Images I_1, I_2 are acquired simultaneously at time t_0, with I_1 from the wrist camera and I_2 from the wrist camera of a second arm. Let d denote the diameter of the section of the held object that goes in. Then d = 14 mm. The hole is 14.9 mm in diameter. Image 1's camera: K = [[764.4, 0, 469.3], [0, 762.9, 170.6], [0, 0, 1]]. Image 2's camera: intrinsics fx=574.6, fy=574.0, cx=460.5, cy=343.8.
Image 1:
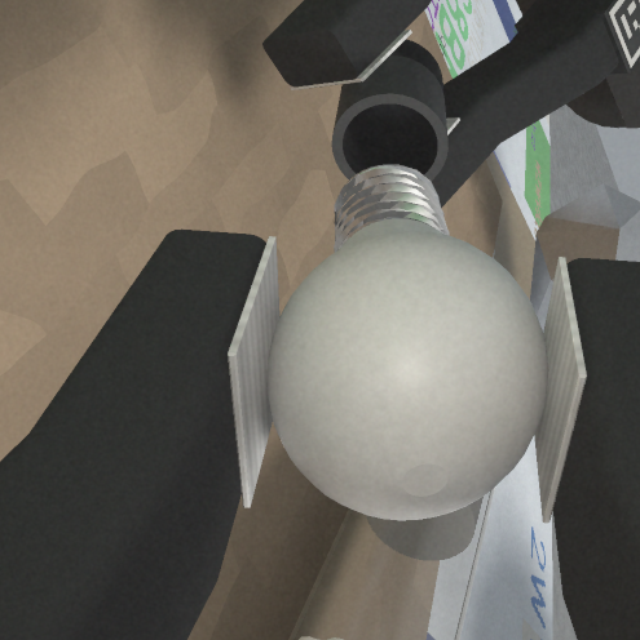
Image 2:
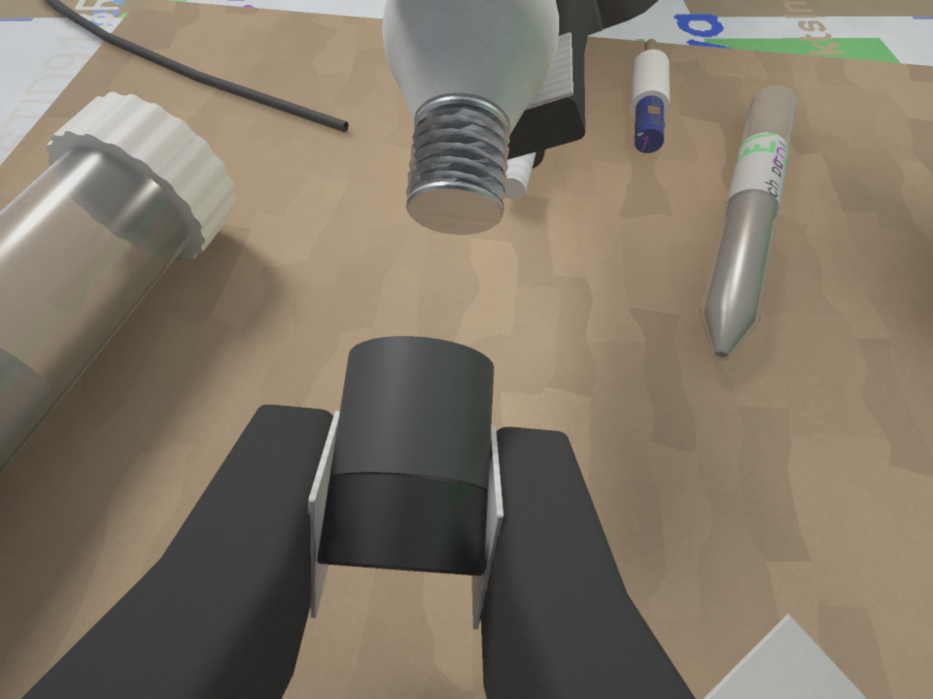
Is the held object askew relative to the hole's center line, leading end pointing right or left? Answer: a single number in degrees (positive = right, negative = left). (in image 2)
0.0
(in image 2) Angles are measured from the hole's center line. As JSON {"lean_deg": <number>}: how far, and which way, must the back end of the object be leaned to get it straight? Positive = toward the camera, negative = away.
{"lean_deg": -6.3}
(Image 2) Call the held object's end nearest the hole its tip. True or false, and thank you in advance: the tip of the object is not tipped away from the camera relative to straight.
False
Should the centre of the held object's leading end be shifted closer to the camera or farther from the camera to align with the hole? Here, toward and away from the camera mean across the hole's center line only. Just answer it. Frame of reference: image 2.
farther
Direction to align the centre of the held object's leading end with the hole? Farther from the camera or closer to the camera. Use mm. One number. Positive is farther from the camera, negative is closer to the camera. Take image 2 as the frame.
1.4
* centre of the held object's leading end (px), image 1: (387, 208)
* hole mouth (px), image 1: (390, 146)
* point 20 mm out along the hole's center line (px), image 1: (386, 218)
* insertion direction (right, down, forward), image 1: [-0.07, -0.51, 0.86]
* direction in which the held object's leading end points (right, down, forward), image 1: [-0.16, -0.46, 0.87]
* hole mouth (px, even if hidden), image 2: (421, 364)
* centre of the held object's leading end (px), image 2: (454, 213)
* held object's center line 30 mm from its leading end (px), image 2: (470, 36)
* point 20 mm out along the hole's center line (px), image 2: (435, 228)
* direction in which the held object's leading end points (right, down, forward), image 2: [-0.08, 0.96, -0.27]
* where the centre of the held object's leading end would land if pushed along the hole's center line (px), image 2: (441, 362)
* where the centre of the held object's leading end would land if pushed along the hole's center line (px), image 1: (391, 130)
